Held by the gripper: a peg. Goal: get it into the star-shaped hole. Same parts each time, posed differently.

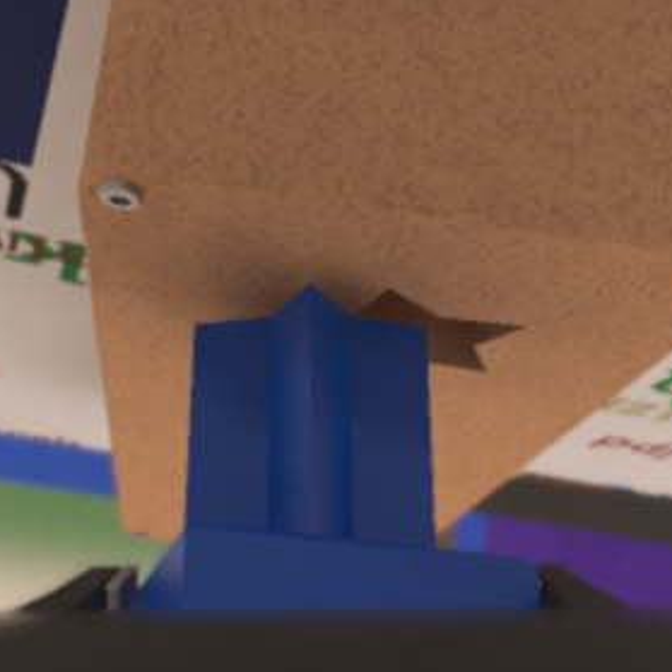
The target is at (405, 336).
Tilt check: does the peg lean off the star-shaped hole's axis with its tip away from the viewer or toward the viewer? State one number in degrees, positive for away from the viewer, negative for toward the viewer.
8

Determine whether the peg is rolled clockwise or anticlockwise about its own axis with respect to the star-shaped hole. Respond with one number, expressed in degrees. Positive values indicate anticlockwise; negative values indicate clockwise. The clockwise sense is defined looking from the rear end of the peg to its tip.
-11

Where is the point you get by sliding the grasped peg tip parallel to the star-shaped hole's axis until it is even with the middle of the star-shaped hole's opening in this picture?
(312, 316)

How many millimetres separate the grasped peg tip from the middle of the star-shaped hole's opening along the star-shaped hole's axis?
4 mm

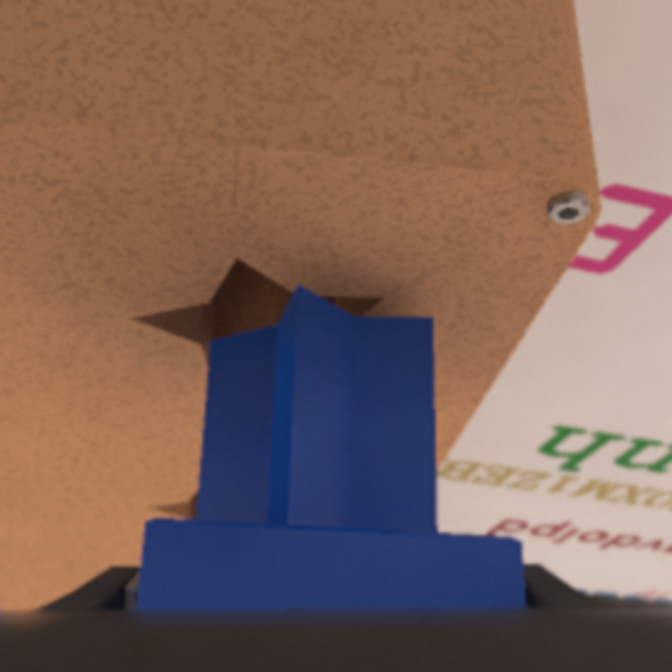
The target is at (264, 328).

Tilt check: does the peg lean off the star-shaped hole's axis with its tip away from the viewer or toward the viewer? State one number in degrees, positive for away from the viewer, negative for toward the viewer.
2

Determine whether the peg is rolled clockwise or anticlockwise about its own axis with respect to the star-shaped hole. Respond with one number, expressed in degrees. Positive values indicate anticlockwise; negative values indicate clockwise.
6

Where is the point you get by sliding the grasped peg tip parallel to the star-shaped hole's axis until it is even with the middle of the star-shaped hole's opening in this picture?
(328, 334)

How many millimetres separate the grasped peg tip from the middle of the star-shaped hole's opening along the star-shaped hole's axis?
2 mm

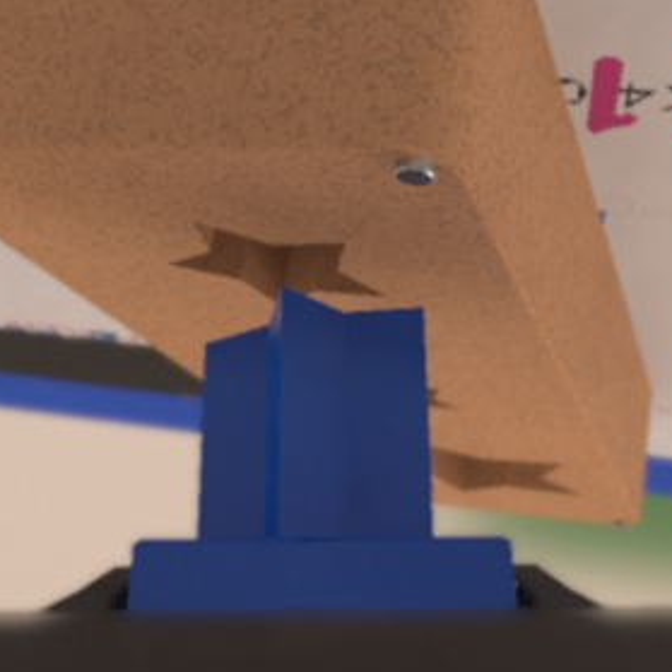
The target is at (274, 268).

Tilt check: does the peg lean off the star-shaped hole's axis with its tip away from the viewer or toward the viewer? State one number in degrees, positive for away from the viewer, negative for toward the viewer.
12

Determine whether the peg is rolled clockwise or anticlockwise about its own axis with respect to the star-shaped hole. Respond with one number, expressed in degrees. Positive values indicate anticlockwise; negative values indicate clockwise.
-17

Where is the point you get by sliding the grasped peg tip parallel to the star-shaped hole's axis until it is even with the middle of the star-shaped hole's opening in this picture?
(339, 250)

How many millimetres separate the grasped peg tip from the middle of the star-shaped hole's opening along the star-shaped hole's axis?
14 mm

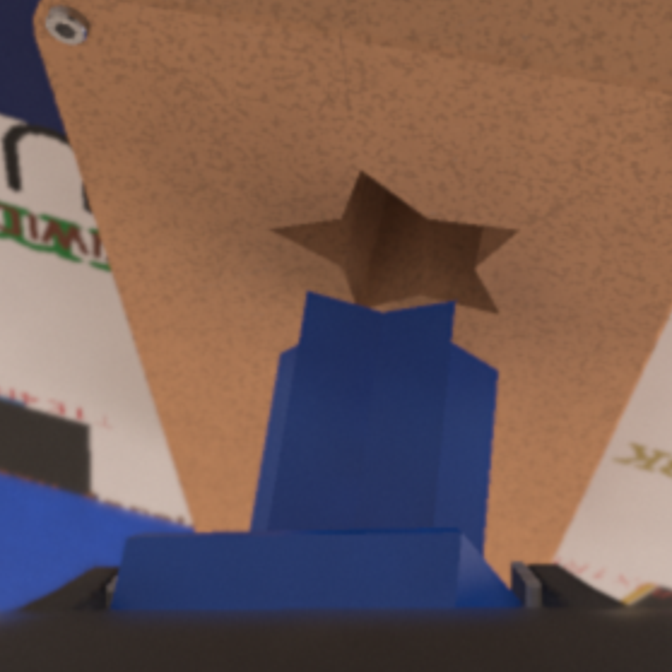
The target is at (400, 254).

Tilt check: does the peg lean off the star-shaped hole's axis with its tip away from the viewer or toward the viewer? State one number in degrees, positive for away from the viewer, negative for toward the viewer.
0

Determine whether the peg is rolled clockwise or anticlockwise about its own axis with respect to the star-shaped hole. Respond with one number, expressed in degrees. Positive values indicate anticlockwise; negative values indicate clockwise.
23

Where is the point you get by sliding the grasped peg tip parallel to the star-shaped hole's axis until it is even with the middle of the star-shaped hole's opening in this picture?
(399, 290)

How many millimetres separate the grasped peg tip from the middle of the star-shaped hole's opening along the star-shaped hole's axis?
9 mm

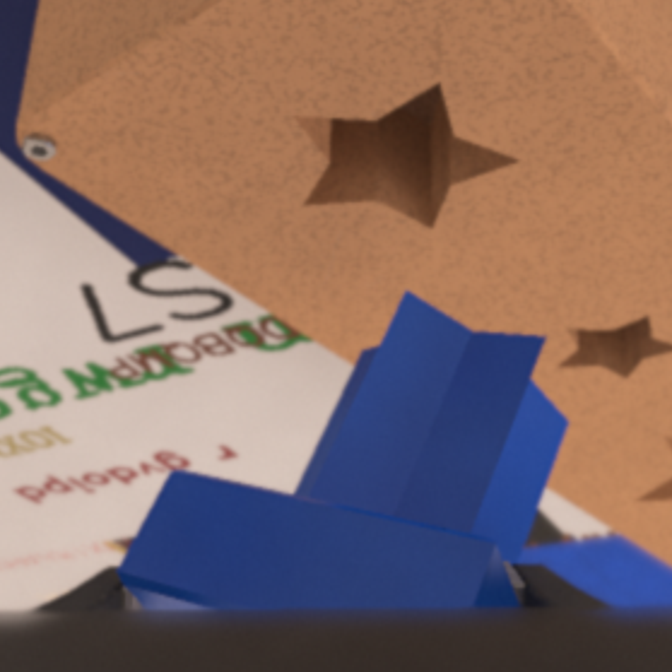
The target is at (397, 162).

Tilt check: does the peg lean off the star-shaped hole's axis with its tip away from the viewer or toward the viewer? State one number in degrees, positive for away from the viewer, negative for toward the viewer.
5

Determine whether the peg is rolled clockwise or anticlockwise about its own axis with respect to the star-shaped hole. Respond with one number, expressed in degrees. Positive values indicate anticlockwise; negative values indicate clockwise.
-19

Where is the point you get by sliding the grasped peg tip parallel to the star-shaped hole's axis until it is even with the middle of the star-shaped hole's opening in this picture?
(460, 177)

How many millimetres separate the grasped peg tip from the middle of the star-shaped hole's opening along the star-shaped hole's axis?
34 mm

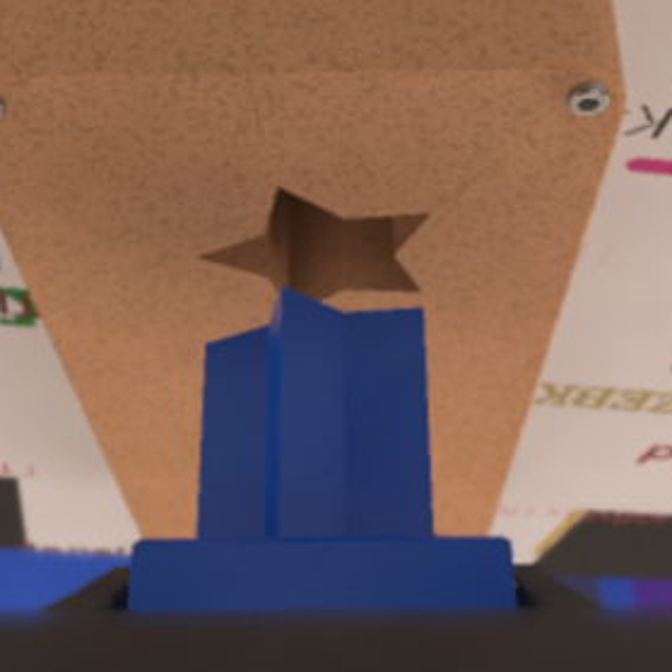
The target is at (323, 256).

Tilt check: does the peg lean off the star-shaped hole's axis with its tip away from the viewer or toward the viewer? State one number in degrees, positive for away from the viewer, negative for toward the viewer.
0

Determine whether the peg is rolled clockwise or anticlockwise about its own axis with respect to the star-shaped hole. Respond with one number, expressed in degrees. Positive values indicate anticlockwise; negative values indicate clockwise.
0

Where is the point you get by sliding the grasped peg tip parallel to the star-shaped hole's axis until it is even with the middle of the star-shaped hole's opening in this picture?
(323, 256)

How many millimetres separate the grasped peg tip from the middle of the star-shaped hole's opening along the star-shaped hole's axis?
14 mm

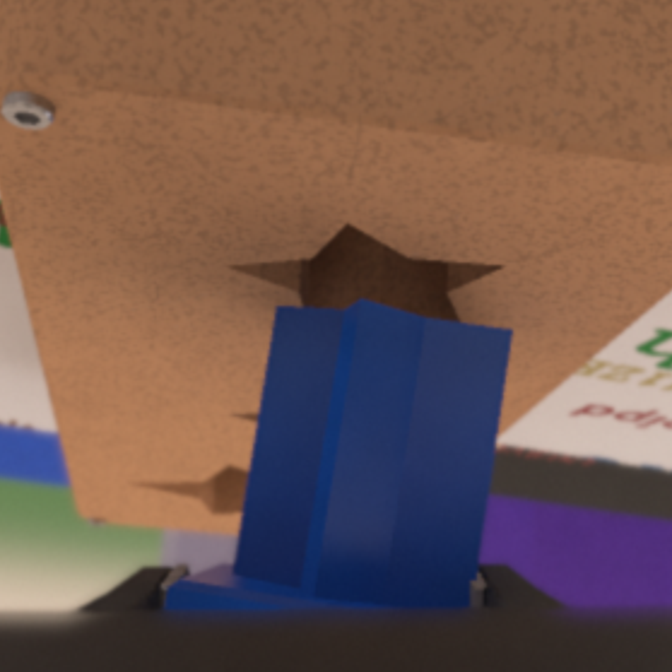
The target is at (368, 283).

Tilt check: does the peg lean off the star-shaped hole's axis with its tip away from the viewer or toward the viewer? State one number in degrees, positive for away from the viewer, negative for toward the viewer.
-11

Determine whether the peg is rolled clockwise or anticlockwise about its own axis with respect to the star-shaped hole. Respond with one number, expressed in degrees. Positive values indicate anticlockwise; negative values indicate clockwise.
10

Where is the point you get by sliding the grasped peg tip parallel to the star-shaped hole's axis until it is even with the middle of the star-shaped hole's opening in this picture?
(403, 297)

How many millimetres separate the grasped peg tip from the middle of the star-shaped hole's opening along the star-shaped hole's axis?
4 mm

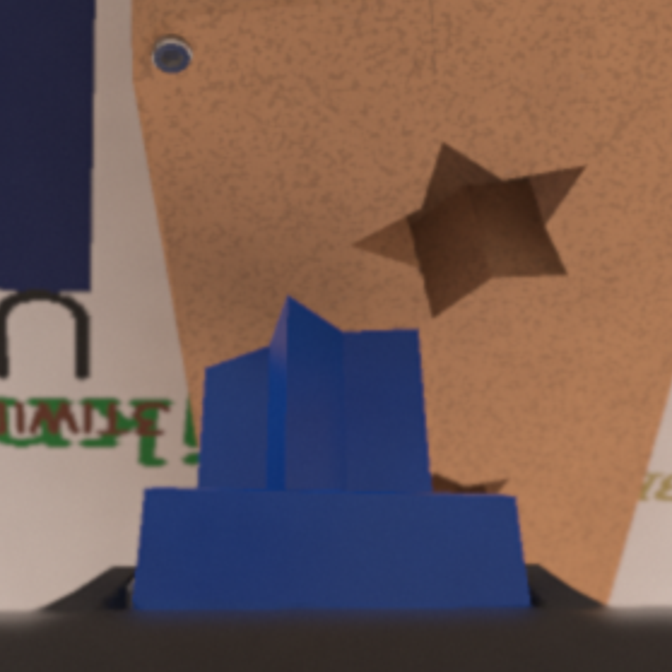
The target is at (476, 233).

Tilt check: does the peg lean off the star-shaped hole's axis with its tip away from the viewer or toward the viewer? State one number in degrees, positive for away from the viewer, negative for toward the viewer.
1

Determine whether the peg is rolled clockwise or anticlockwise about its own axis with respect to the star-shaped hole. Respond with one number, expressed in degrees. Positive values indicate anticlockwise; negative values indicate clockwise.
-5

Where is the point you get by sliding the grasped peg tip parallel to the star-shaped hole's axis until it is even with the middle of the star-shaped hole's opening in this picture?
(310, 308)

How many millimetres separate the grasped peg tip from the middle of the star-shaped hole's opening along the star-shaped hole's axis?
13 mm
